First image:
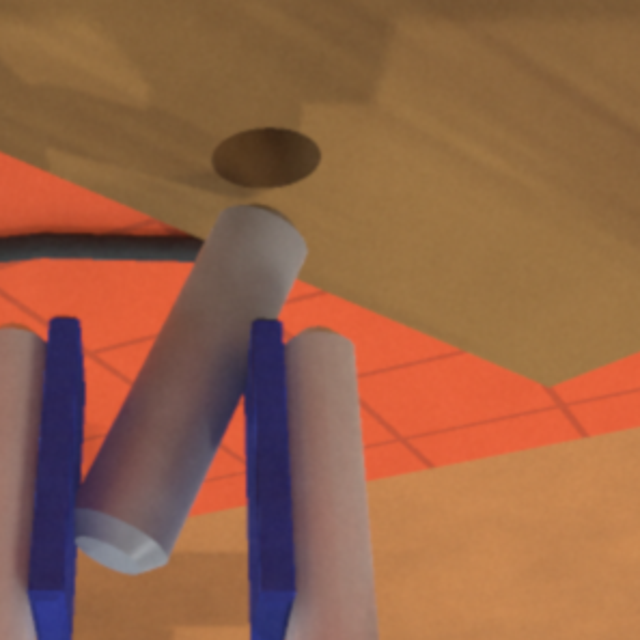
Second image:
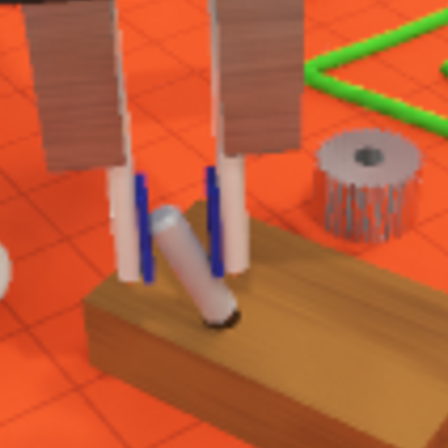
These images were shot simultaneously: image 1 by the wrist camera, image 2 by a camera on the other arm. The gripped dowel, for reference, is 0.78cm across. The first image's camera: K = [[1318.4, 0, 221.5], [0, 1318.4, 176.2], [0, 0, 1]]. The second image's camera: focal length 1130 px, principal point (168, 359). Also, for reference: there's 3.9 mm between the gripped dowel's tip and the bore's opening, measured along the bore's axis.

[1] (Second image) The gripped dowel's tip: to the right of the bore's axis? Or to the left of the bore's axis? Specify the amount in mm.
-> Right, 0.5 mm

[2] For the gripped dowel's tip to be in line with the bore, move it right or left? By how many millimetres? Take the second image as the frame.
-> Left, 0.5 mm

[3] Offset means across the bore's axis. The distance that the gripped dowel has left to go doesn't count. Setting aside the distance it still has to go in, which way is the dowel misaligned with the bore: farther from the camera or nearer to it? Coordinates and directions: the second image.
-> Nearer

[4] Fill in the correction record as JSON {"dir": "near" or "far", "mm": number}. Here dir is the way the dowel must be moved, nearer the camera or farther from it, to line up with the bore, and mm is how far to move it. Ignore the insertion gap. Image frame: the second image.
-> {"dir": "far", "mm": 3.5}

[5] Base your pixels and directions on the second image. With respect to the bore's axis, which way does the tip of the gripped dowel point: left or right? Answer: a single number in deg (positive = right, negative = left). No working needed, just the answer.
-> 25
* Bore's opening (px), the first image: (266, 159)
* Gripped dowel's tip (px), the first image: (268, 223)
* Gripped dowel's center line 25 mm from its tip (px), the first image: (137, 494)
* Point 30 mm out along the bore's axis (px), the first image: (286, 525)
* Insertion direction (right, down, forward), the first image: [-0.03, -0.84, 0.55]
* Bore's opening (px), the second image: (221, 316)
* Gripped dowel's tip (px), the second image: (223, 313)
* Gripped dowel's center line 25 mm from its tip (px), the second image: (170, 231)
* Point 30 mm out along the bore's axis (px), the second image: (218, 205)
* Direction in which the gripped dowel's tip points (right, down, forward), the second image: [0.46, 0.65, 0.61]
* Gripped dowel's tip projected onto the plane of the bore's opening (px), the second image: (223, 327)
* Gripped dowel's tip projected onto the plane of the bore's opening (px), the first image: (265, 182)

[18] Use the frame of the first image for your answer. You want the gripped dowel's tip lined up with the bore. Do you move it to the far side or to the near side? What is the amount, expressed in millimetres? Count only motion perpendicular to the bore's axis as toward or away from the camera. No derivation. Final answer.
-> Near side, 3.5 mm
